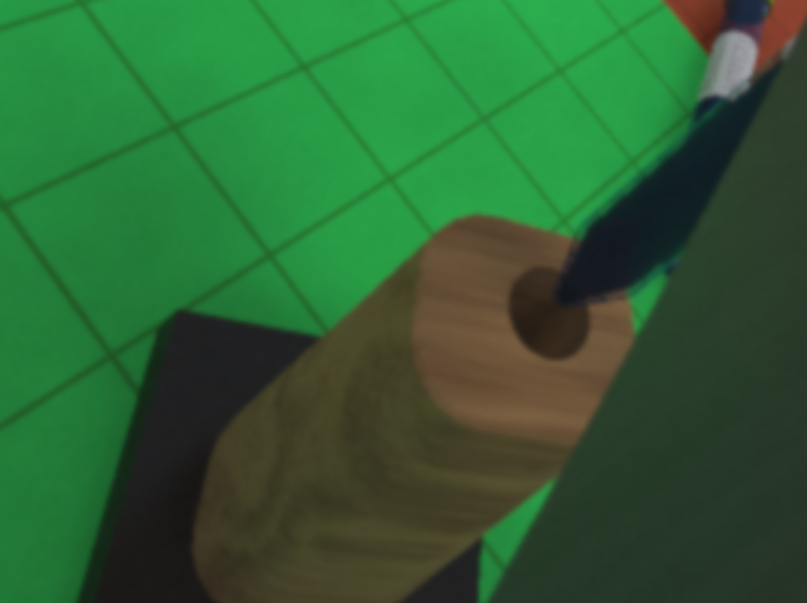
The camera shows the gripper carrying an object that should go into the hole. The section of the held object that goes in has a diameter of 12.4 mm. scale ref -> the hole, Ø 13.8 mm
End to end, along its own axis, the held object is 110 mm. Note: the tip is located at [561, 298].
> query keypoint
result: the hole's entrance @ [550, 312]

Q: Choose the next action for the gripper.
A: It's lined up and straight, so push it straight in.
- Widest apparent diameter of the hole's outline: 98 px
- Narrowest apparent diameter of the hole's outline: 78 px
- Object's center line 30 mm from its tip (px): [698, 182]
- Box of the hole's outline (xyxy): [508, 266, 590, 360]
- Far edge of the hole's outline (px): [579, 287]
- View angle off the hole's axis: 44°
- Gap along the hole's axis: 3.2 mm
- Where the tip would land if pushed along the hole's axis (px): [547, 310]
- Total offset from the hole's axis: 0.5 mm
